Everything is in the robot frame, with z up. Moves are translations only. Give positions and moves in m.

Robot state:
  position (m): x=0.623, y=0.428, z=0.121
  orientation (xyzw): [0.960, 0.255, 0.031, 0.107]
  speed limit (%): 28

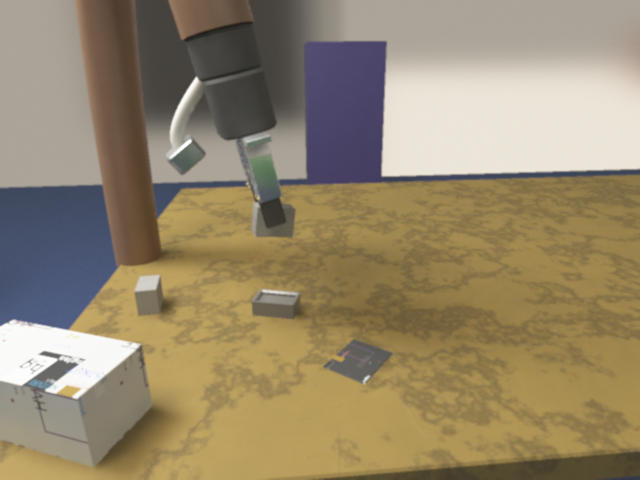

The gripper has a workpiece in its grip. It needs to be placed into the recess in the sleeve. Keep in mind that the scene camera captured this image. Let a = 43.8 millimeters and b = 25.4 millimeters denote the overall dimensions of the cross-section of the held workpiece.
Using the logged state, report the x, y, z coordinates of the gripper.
x=0.623, y=0.428, z=0.121
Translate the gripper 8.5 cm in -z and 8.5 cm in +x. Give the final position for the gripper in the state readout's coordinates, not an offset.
x=0.708, y=0.428, z=0.036
